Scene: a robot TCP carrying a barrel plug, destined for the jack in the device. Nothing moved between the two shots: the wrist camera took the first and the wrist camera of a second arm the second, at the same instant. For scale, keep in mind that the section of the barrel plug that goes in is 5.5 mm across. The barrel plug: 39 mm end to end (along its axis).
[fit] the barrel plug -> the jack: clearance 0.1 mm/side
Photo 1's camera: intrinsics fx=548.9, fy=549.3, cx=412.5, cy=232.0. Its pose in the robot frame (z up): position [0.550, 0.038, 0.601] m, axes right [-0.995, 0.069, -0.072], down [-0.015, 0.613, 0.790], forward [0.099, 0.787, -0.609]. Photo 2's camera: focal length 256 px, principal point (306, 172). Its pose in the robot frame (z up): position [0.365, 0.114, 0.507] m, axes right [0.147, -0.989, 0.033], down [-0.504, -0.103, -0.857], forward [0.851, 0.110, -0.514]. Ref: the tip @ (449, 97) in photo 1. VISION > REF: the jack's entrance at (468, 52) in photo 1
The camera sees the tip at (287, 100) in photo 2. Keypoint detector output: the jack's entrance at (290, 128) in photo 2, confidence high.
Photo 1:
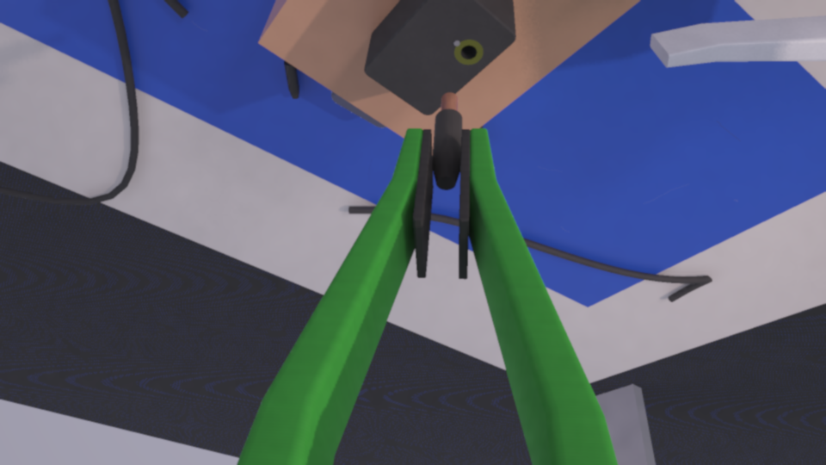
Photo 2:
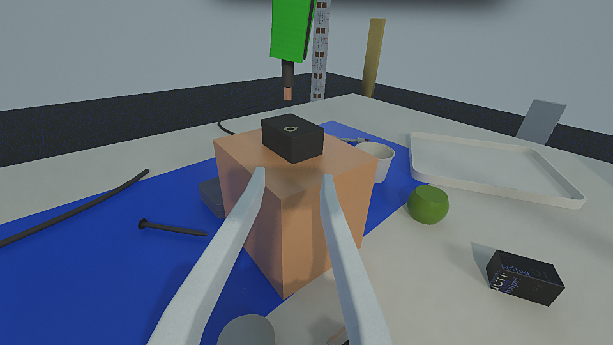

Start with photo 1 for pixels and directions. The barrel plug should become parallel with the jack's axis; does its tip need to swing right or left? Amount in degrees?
right, 0.2°
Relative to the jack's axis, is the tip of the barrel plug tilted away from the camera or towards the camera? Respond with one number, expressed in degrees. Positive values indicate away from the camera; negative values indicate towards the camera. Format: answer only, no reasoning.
0.1
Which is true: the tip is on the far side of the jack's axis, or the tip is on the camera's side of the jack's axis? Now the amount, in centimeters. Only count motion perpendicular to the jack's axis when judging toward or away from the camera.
far side, 0.34 cm
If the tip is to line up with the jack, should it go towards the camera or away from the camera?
towards
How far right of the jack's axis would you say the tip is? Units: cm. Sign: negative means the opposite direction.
-0.59
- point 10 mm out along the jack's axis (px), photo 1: (468, 69)
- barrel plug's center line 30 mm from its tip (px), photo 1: (446, 161)
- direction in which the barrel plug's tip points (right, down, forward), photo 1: [0.07, -0.79, 0.61]
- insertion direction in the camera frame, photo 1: [0.07, -0.79, 0.61]
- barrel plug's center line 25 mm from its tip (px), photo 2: (287, 65)
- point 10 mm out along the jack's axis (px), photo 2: (290, 116)
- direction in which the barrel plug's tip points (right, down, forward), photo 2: [-0.03, 0.86, 0.52]
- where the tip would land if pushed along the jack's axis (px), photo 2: (287, 125)
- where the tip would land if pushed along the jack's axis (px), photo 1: (451, 60)
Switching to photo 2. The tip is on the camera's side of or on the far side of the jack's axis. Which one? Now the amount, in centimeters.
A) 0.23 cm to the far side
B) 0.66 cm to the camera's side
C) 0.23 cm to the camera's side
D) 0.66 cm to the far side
D
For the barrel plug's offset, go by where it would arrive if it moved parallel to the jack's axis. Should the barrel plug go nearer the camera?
Yes
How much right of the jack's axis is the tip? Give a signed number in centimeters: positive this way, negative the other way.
-0.19
